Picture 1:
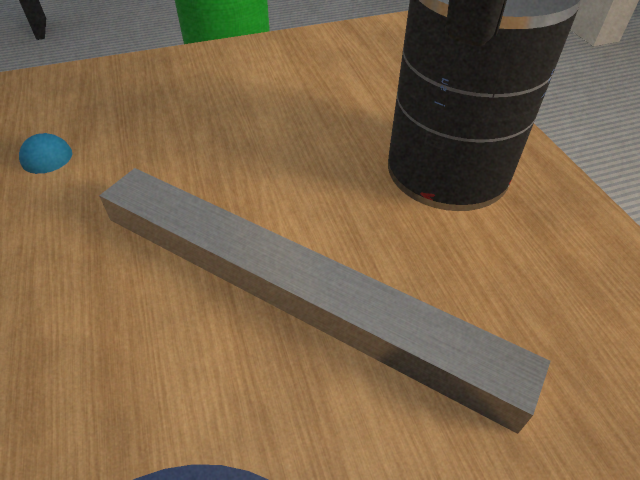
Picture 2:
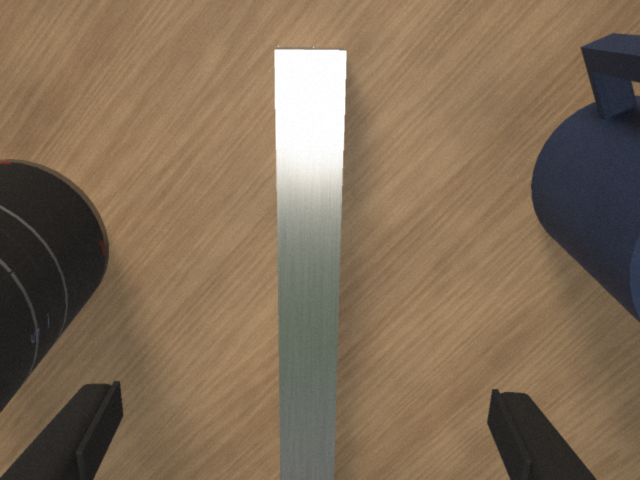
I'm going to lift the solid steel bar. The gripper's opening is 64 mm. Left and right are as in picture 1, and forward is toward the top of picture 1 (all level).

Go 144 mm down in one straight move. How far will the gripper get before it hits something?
All the way
